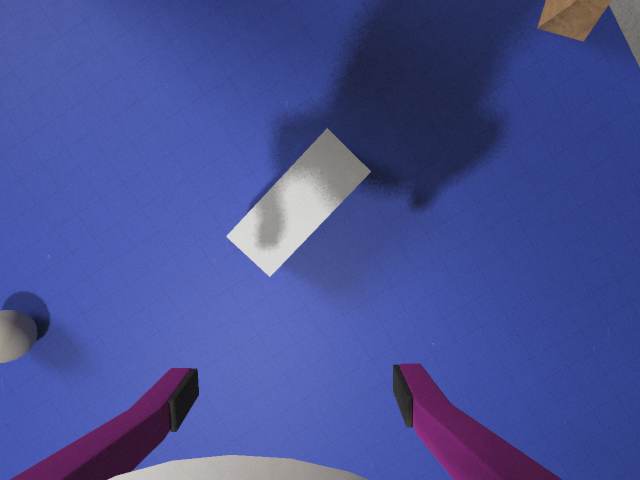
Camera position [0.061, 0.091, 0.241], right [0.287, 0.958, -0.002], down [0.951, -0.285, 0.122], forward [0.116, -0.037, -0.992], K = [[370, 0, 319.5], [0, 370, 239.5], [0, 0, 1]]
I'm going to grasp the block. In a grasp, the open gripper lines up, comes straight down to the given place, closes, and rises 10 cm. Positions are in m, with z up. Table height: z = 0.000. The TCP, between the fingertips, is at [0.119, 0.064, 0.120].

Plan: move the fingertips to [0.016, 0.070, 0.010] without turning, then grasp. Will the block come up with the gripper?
No

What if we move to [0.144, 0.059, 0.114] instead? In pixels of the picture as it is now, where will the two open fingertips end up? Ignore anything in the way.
[214, 438] and [394, 434]

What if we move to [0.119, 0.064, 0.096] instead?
[218, 351] and [381, 348]

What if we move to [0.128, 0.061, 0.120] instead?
[198, 406] and [390, 402]

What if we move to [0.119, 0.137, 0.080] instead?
[382, 292] and [532, 289]

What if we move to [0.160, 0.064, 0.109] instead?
[242, 462] and [415, 458]

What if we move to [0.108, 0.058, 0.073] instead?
[211, 314] and [354, 311]
